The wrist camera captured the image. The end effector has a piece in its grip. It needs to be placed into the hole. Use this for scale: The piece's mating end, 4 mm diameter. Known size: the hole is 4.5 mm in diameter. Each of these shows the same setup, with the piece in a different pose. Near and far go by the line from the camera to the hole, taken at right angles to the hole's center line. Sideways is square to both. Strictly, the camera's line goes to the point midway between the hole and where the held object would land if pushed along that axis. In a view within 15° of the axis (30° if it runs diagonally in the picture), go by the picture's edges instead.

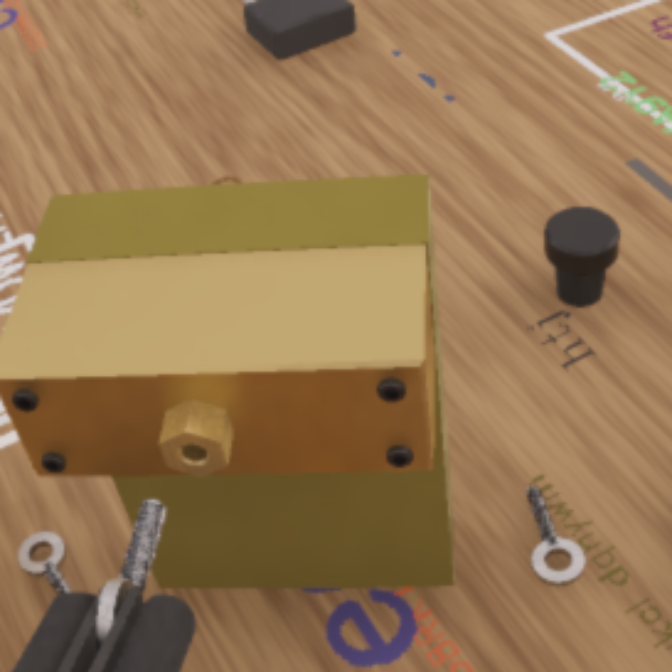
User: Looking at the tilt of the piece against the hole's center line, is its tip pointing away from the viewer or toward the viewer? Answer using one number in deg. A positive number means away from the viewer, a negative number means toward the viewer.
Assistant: 9
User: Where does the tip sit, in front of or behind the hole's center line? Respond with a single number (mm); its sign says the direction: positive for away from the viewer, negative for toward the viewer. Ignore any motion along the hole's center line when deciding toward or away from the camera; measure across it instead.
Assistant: -8.5

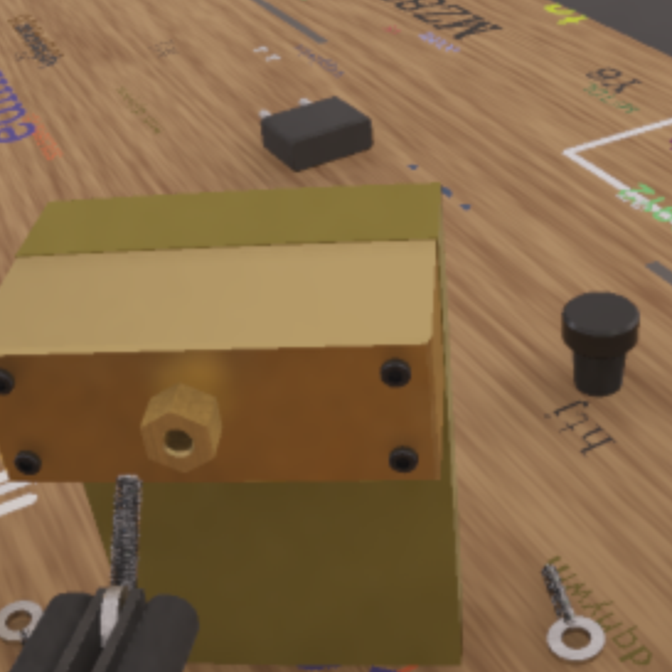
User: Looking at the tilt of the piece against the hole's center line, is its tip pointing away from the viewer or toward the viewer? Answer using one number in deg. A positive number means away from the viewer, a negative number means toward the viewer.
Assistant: -18

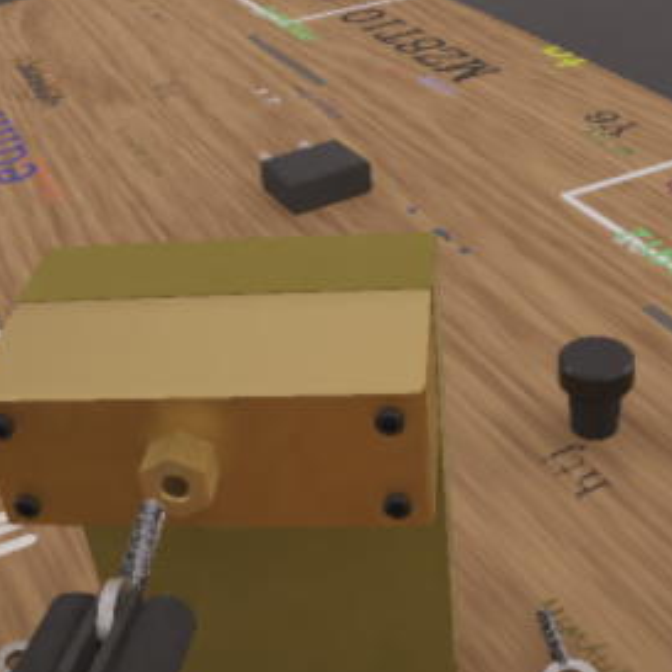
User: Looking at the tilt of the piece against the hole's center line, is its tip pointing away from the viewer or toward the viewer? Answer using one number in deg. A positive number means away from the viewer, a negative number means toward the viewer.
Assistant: -1

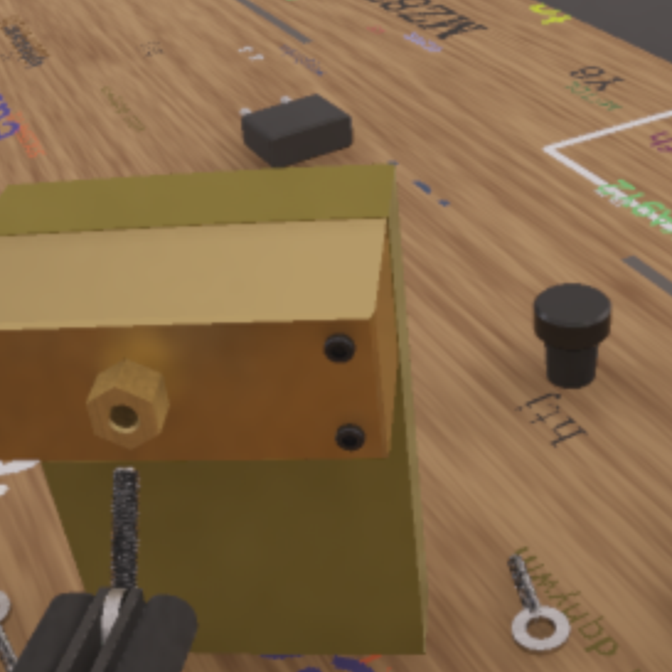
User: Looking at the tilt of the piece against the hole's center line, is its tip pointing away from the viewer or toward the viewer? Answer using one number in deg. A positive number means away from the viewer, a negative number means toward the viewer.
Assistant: -29
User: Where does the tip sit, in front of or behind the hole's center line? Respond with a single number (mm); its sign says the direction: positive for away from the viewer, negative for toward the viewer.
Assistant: -1.9

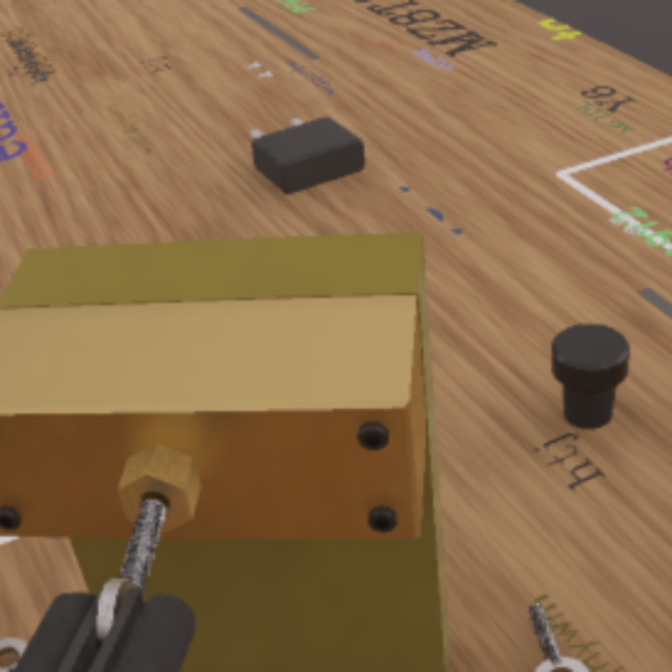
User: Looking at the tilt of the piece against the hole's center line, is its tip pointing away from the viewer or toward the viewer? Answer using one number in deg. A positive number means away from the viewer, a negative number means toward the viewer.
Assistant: 0
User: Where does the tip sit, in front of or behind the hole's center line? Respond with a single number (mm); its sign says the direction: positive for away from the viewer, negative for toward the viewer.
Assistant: 0.0

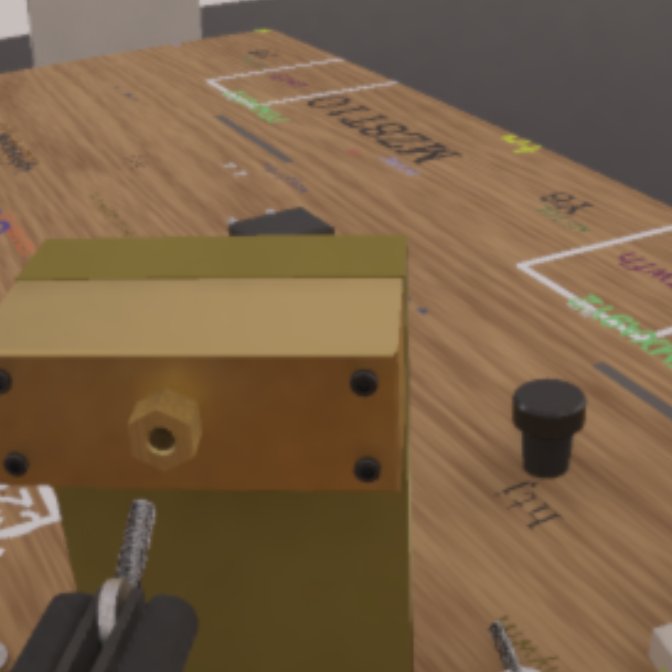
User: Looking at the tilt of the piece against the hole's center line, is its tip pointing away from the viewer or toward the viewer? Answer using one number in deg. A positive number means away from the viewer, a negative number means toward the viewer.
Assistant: -6

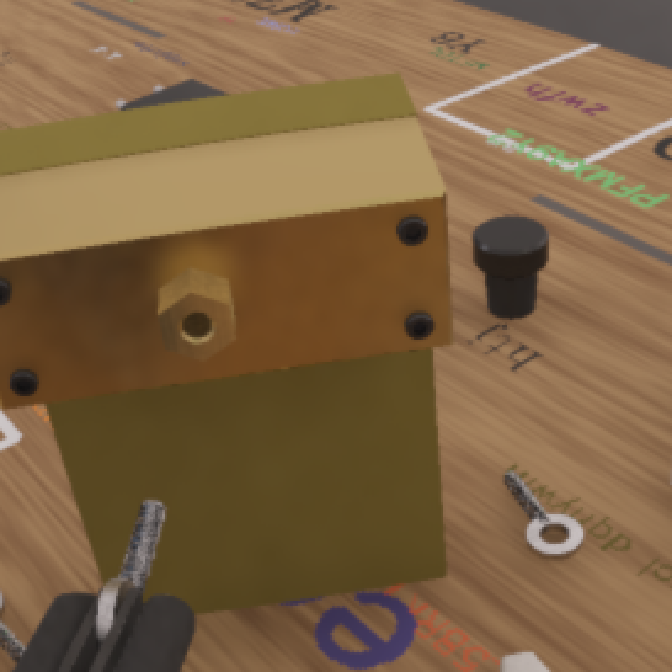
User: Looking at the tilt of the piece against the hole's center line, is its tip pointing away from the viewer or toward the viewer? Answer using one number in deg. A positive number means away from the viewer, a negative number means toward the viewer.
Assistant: -3
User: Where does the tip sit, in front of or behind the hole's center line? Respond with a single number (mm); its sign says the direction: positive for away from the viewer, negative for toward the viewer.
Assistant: 24.8

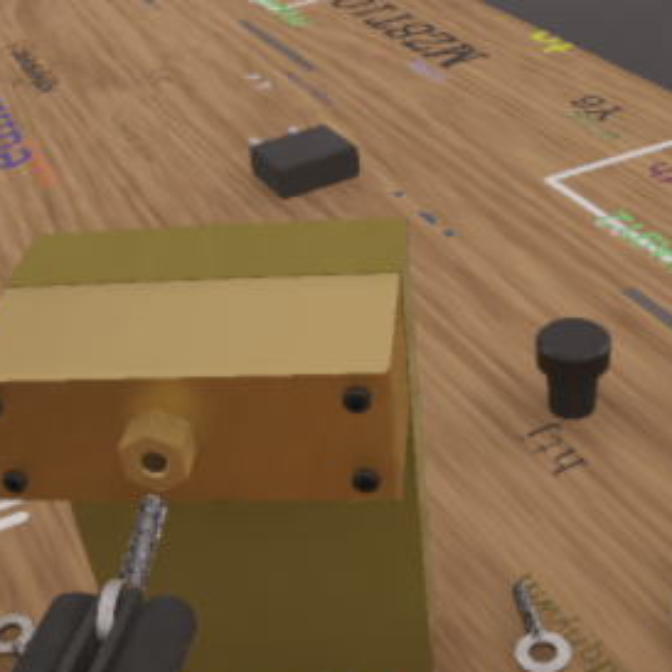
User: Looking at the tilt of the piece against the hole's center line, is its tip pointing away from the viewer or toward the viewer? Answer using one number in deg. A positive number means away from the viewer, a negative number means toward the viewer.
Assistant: -3
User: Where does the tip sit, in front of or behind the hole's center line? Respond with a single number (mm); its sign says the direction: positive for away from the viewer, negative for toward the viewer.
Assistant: -5.3
